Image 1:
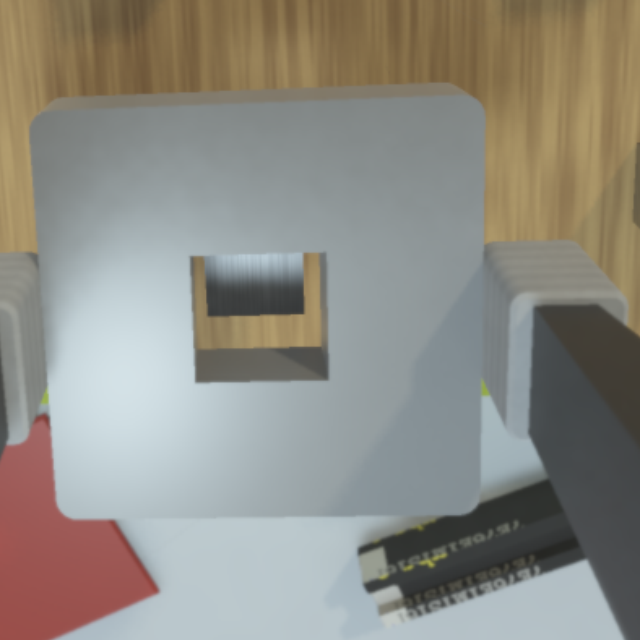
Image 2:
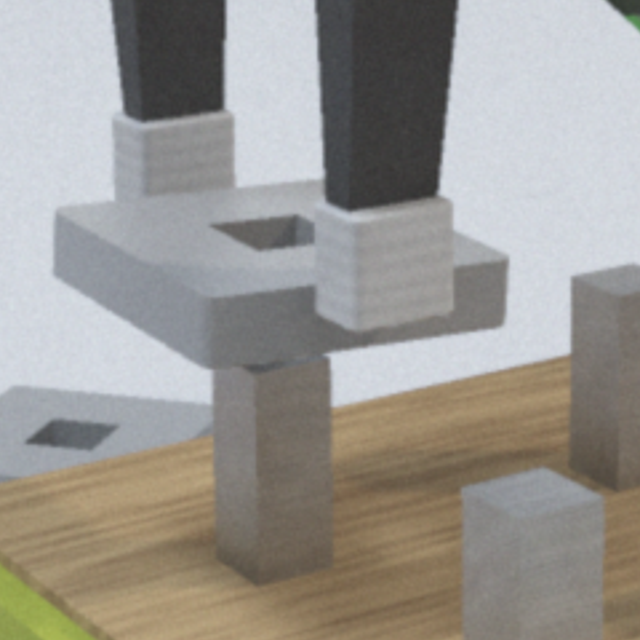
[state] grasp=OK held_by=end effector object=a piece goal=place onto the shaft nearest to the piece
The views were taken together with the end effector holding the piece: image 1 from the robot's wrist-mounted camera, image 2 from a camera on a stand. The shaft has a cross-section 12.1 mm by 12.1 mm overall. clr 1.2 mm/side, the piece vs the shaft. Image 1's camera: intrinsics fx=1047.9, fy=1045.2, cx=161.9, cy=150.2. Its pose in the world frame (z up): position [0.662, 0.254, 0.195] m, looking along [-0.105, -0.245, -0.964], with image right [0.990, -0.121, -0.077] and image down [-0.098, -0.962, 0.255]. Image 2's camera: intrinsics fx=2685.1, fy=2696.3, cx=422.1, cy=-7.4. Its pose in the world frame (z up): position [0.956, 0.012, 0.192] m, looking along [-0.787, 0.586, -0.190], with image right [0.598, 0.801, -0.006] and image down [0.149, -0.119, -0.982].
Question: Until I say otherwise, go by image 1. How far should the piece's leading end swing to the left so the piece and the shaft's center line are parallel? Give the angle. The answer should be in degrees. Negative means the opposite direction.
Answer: -1.1
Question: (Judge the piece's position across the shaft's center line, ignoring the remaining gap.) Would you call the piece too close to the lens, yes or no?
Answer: Yes
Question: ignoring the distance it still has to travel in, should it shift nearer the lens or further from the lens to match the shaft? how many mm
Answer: further from the lens, 0.7 mm
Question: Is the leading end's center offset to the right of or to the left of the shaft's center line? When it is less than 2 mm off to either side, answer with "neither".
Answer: neither
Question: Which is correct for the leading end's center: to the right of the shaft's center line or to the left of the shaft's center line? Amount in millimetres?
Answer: 0.3 mm right
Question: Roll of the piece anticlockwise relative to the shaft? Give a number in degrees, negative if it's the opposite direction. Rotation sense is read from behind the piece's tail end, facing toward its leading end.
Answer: -0.6
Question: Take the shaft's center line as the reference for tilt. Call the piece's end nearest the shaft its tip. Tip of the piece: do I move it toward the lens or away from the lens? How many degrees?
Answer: Toward the lens, 3.2°
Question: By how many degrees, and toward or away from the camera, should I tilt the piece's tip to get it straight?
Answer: 3.2 degrees, toward the camera.
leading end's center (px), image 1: (257, 289)
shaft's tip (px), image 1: (253, 270)
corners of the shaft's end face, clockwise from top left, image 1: (202, 225), (301, 222), (304, 314), (207, 316)
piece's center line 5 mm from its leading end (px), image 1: (258, 304)
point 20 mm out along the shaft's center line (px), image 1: (255, 339)
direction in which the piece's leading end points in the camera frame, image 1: [0.06, -0.20, 0.98]
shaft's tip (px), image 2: (270, 354)
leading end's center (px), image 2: (275, 300)
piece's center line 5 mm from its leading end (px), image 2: (276, 264)
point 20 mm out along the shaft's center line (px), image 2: (268, 213)
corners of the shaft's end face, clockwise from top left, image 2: (211, 350), (286, 334), (331, 357), (254, 374)
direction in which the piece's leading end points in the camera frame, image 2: [-0.05, 0.98, 0.18]
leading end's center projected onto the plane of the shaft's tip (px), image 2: (276, 354)
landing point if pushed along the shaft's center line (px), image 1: (256, 265)
